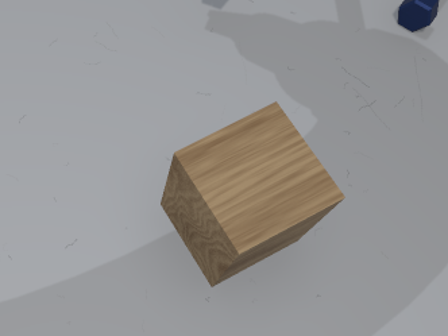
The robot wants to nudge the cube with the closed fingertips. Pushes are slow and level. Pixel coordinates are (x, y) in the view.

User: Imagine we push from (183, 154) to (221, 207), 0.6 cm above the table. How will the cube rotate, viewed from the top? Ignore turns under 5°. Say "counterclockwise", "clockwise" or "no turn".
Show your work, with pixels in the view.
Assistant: In the view, it goes mostly down.
The center of mass is at (241, 201). Projected to the push's height, it's at (230, 218).
The push's line passes through the center of mass.
Pushing down, through the center of mass, slides it with almost no turn.
Answer: no turn
